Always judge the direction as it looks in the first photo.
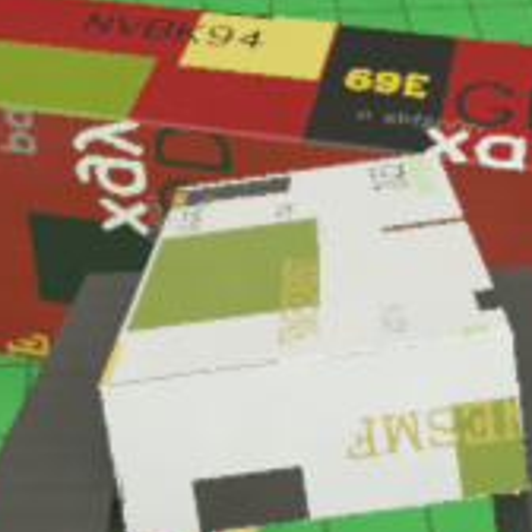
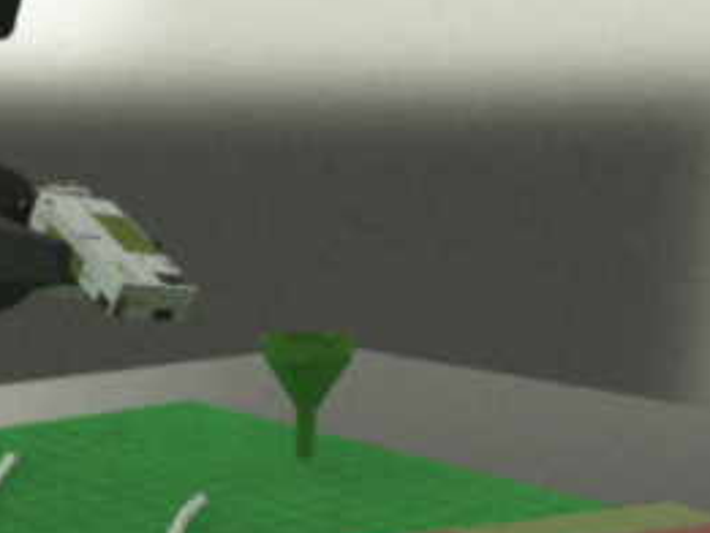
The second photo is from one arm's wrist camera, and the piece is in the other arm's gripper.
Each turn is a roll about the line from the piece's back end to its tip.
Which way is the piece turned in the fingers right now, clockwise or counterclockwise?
Counterclockwise

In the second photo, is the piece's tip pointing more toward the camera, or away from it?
Toward
